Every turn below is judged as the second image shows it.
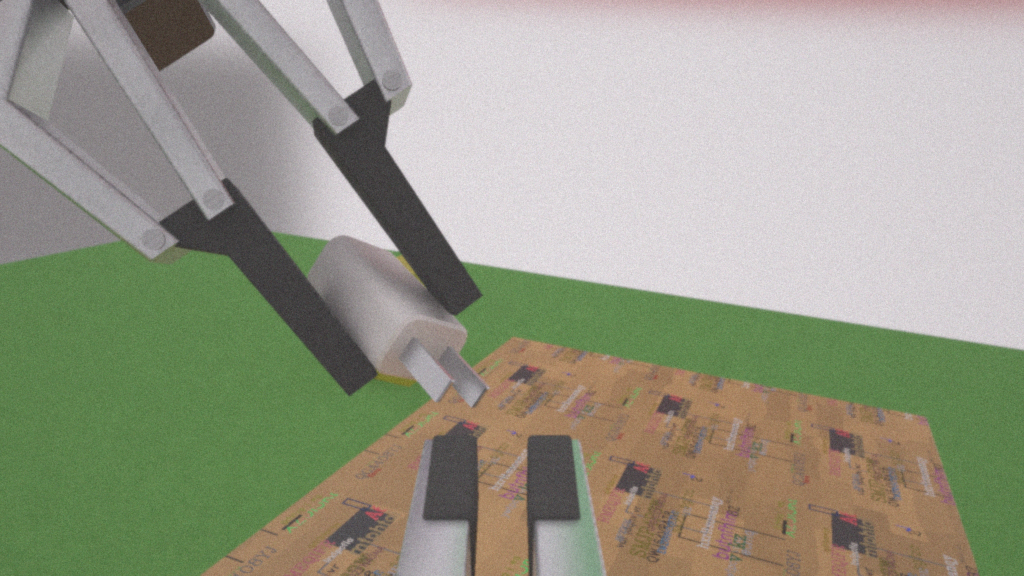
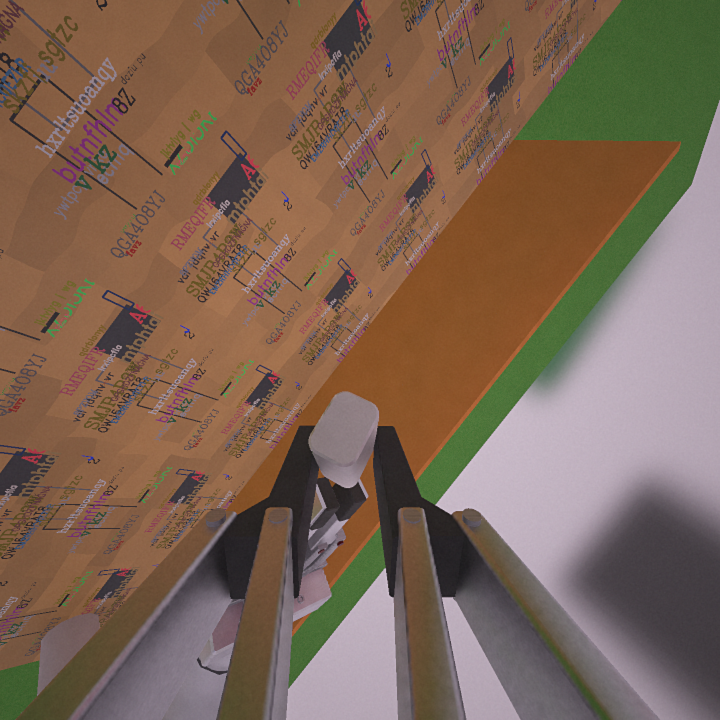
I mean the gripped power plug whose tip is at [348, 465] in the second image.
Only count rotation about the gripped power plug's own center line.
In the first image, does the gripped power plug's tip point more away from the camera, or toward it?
Toward
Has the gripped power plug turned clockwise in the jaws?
Yes
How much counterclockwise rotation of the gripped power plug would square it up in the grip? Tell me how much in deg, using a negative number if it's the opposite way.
+28
